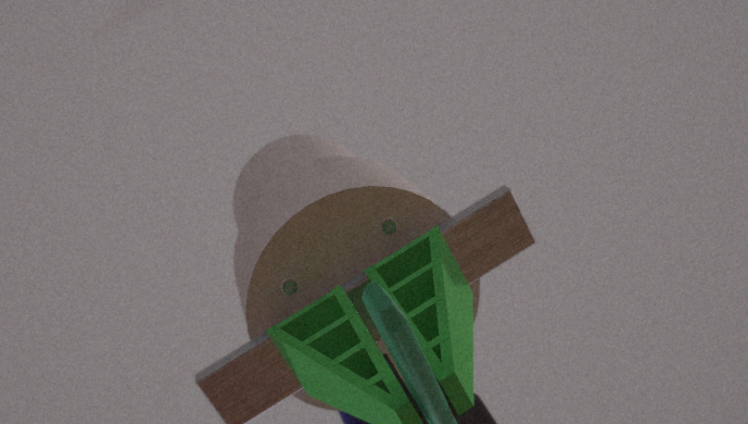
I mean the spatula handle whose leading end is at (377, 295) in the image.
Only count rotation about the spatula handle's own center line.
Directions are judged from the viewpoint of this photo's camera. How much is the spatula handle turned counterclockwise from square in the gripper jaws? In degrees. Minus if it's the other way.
4
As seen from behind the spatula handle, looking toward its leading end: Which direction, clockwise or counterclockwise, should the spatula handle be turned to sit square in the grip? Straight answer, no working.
counterclockwise
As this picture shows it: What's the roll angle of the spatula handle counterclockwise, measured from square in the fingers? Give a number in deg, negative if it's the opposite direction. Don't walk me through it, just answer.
4
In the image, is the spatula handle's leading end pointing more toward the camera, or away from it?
toward
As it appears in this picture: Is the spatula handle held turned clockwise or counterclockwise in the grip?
counterclockwise
